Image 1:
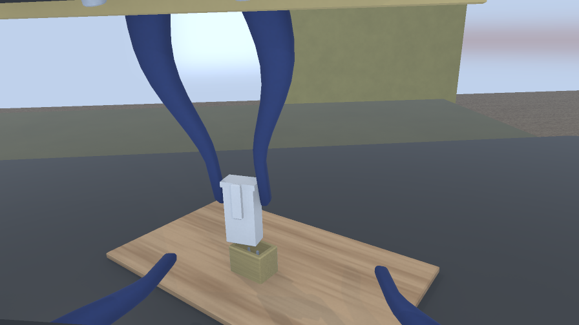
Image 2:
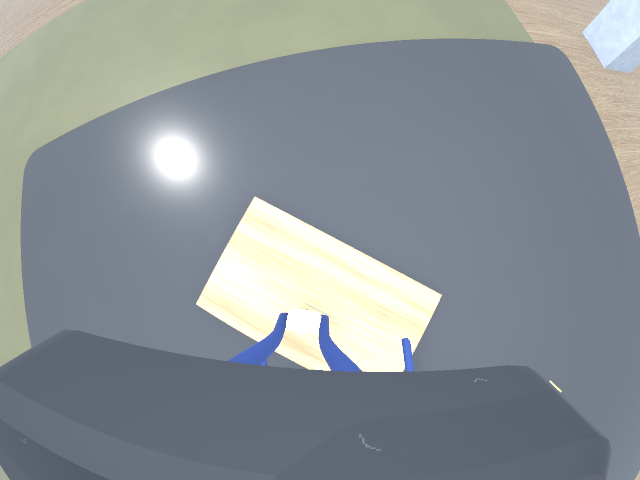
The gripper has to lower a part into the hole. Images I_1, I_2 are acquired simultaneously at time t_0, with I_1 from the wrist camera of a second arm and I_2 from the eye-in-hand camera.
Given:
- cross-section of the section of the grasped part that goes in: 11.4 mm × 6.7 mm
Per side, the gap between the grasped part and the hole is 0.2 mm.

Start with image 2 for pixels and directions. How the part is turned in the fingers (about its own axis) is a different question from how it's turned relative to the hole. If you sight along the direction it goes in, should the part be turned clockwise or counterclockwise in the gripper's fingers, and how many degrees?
Counterclockwise, 7.5 degrees
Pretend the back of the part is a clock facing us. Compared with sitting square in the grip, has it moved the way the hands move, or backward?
It has moved the way the hands move, 7.5°.
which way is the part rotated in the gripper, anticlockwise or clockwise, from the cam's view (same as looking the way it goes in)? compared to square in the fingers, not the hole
clockwise
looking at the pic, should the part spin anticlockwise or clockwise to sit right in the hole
clockwise
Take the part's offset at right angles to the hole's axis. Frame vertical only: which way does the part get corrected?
Toward the bottom
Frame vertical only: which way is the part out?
Toward the top
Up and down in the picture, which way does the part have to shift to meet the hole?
Down
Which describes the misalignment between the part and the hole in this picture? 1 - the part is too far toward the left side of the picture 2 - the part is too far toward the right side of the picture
1
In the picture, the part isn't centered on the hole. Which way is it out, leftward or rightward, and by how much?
Leftward, 3.2 mm
